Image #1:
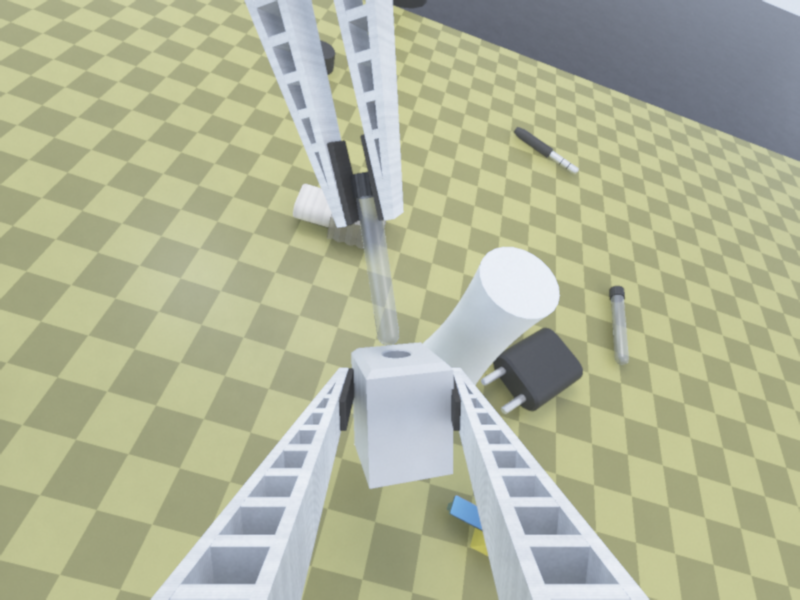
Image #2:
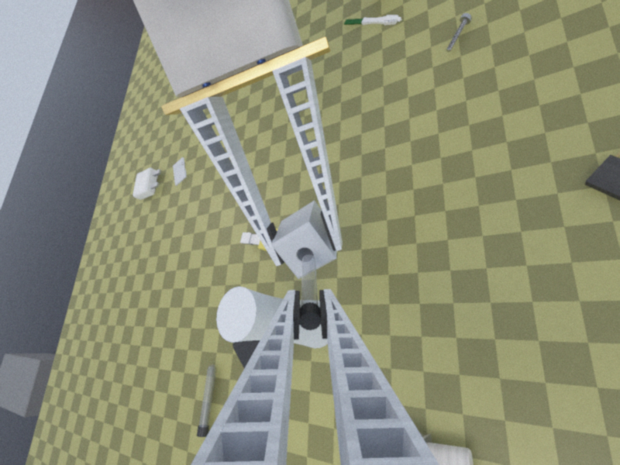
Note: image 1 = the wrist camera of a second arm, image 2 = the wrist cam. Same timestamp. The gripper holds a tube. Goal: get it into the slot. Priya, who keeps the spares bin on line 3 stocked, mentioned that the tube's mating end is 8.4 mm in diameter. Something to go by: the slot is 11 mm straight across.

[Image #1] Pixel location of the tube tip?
(389, 344)
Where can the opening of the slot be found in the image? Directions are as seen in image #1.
(396, 353)
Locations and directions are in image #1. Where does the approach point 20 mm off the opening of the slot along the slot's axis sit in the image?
(395, 301)
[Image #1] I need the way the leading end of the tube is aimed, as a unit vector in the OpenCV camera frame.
[0.14, 0.98, 0.16]
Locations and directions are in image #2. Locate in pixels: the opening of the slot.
(305, 255)
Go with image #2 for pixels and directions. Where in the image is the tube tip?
(308, 257)
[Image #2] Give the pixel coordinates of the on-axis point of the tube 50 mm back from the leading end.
(309, 304)
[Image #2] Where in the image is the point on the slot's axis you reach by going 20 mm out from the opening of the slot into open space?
(301, 271)
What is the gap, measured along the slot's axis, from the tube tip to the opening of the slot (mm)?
3.2 mm
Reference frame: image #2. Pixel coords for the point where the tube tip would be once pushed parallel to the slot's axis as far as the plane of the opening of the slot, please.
(309, 255)
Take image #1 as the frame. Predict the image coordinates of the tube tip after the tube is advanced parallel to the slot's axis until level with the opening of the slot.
(389, 352)
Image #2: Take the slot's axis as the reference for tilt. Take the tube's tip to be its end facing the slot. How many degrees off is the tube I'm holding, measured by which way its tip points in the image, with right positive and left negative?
-6°
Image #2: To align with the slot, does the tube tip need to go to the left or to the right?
left
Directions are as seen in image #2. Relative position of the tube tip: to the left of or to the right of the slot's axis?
right
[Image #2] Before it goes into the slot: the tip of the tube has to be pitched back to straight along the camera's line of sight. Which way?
Toward the lens
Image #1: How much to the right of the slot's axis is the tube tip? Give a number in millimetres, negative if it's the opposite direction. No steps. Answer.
-2.6
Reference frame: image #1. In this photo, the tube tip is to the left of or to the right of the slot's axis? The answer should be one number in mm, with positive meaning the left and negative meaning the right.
2.6
